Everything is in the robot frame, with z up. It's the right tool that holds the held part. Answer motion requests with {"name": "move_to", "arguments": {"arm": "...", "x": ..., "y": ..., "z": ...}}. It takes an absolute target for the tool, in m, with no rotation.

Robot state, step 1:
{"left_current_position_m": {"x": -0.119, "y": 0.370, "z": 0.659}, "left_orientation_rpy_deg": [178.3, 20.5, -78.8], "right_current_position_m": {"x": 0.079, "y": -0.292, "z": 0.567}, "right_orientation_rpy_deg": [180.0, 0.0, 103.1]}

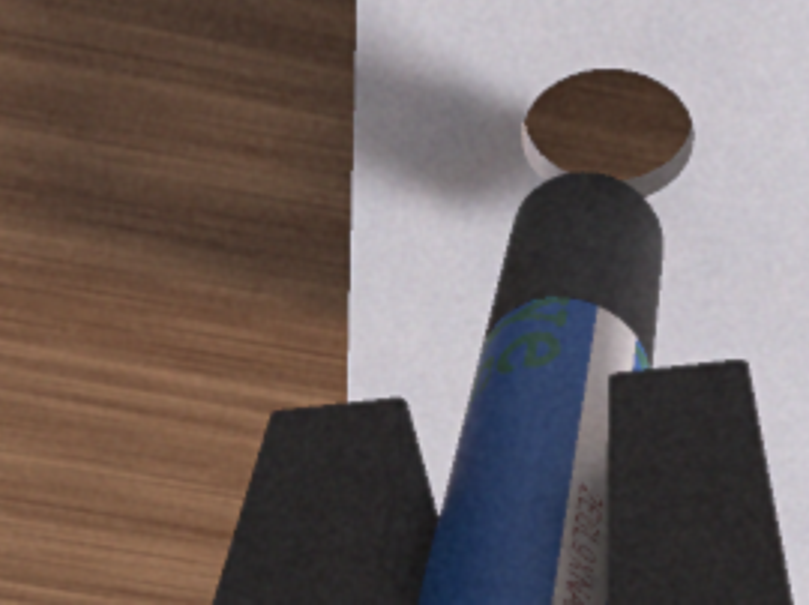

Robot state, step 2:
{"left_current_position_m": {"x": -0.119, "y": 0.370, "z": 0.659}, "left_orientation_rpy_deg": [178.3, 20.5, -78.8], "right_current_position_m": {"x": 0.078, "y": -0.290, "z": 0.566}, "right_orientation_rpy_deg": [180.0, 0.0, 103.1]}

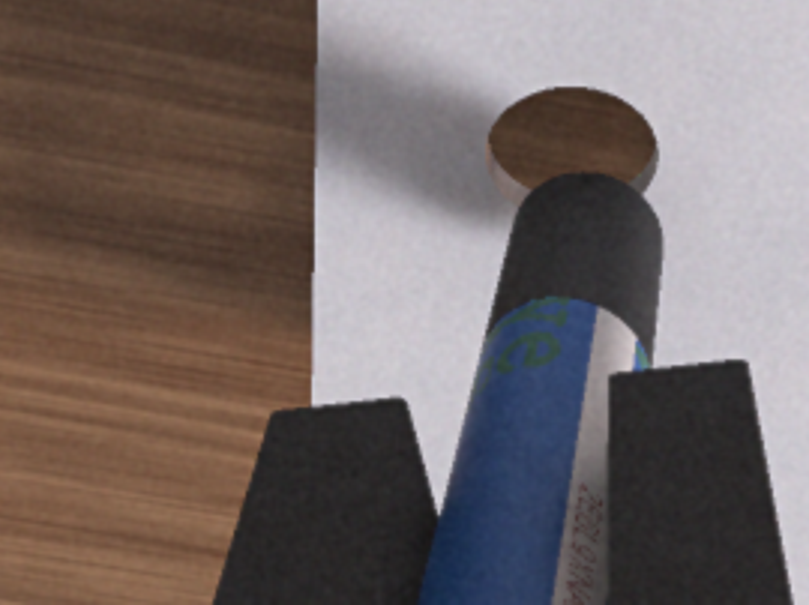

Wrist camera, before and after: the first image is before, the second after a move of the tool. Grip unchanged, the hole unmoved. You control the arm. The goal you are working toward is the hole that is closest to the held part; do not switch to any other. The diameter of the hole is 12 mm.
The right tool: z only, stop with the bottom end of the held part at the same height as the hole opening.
{"name": "move_to", "arguments": {"arm": "right", "x": 0.078, "y": -0.290, "z": 0.563}}

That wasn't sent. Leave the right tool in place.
{"name": "move_to", "arguments": {"arm": "right", "x": 0.078, "y": -0.290, "z": 0.566}}

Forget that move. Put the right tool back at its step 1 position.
{"name": "move_to", "arguments": {"arm": "right", "x": 0.079, "y": -0.292, "z": 0.567}}
